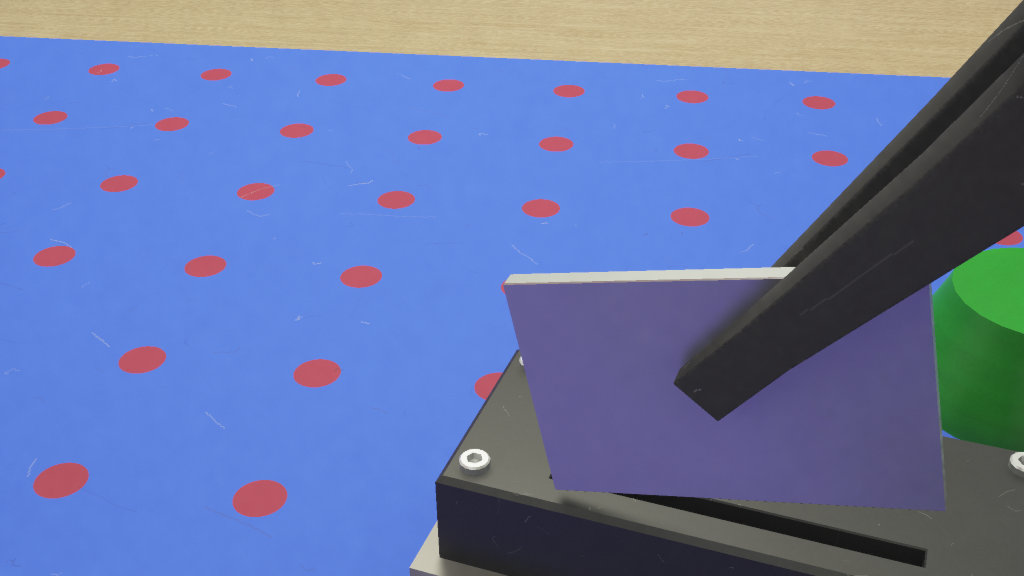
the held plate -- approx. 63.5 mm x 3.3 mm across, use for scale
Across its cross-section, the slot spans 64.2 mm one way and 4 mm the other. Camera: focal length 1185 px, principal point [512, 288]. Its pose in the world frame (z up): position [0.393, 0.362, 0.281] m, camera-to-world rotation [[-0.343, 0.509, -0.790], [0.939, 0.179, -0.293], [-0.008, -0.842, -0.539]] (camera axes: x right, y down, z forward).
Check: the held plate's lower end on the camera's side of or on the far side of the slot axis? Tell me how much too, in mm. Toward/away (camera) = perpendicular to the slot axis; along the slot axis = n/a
6.4 mm to the camera's side
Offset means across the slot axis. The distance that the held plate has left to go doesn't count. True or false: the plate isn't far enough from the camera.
True
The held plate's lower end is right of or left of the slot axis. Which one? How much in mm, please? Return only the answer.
1.0 mm right
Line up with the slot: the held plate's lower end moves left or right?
Left
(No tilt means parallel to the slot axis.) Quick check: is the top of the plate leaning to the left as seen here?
Yes.
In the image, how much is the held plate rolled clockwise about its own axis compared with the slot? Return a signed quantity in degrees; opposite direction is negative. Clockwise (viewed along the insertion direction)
0
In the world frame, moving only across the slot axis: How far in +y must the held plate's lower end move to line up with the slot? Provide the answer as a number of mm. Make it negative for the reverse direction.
-1.7
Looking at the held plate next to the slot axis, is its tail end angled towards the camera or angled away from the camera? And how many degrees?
3° away
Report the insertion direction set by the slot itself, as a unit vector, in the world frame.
[0.00, 0.00, -1.00]
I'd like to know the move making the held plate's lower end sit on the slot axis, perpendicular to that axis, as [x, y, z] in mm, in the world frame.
[-6.3, -1.7, 0.0]
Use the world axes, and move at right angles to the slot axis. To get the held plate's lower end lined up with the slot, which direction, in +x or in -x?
-x
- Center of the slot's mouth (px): [730, 512]
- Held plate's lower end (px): [739, 494]
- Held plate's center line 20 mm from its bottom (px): [721, 392]
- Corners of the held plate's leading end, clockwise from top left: [561, 478], [946, 498], [945, 512], [555, 490]
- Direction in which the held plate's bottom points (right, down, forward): [0.22, 0.87, 0.44]
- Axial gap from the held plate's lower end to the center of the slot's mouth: 10.2 mm
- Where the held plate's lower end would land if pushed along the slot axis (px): [733, 539]
